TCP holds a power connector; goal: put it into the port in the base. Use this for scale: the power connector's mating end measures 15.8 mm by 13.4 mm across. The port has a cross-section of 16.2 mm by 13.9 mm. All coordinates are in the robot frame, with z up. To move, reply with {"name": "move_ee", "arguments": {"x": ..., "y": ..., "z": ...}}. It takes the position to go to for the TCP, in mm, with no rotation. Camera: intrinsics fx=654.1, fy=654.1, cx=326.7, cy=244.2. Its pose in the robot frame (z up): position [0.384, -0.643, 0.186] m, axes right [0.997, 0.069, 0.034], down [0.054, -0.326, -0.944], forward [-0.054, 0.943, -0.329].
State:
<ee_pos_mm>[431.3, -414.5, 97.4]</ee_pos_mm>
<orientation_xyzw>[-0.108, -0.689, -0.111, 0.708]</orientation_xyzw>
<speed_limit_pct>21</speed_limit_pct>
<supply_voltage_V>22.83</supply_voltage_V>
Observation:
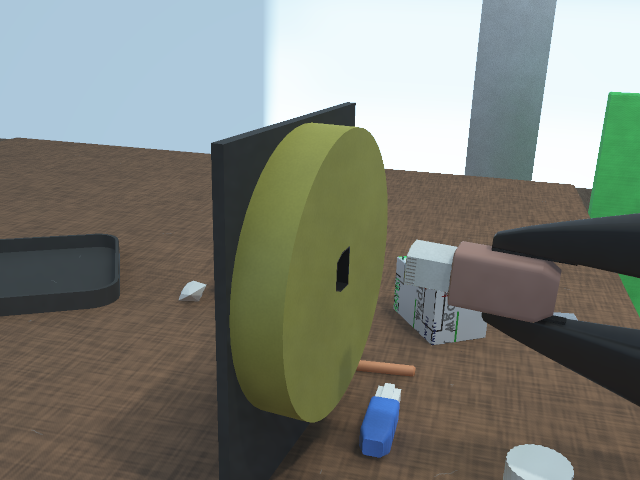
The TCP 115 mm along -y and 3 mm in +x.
{"name": "move_ee", "arguments": {"x": 434.3, "y": -529.5, "z": 97.4}}
